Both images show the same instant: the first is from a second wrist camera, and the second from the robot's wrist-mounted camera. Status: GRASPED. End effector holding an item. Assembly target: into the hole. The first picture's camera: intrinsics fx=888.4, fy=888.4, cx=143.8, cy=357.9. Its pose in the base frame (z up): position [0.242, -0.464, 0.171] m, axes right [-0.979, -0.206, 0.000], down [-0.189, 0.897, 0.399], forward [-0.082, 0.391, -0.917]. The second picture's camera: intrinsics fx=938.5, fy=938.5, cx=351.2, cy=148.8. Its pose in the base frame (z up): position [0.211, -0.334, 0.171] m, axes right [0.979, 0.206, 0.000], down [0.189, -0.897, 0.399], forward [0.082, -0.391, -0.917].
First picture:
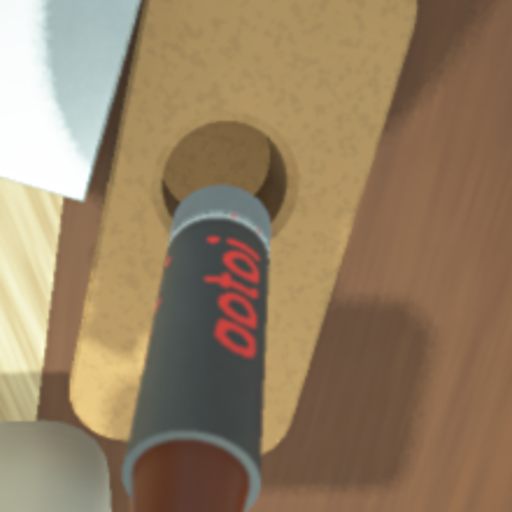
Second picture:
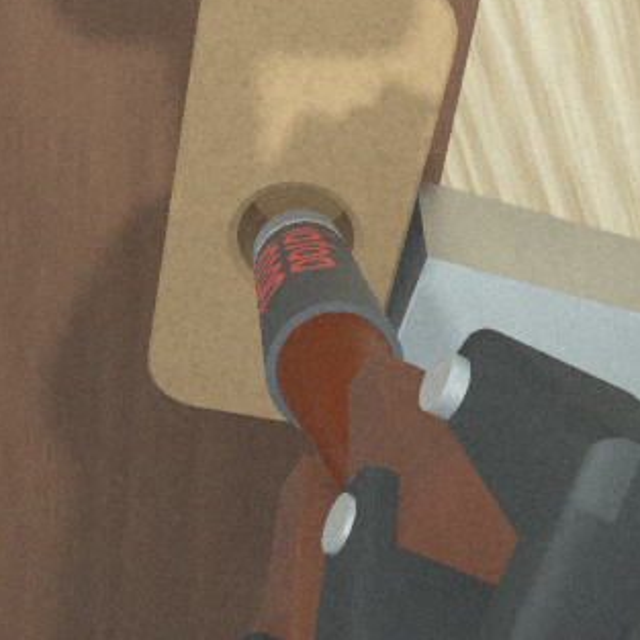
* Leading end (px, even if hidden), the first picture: (221, 226)
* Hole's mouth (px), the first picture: (225, 187)
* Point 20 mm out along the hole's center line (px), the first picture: (234, 212)
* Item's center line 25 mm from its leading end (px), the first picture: (211, 306)
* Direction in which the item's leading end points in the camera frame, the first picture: [0.13, -0.64, 0.76]
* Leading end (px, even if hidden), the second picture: (299, 254)
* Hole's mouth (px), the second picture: (295, 243)
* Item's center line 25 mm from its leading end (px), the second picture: (310, 288)
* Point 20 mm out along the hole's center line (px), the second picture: (289, 295)
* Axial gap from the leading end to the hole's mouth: 12 mm
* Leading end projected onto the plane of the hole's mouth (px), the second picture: (302, 224)
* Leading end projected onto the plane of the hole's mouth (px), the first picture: (216, 209)
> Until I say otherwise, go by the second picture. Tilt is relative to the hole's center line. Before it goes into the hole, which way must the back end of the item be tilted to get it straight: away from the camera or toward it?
The back end must be tilted 17° away from the camera.
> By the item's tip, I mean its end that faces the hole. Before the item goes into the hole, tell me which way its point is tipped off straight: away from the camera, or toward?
Away
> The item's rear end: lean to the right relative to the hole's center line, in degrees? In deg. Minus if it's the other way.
+6
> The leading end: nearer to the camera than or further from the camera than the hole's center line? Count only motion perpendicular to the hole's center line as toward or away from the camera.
Nearer
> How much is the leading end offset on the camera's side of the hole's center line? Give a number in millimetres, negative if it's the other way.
+5
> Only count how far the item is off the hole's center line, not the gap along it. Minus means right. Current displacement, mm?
-1 mm
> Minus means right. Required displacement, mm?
1 mm
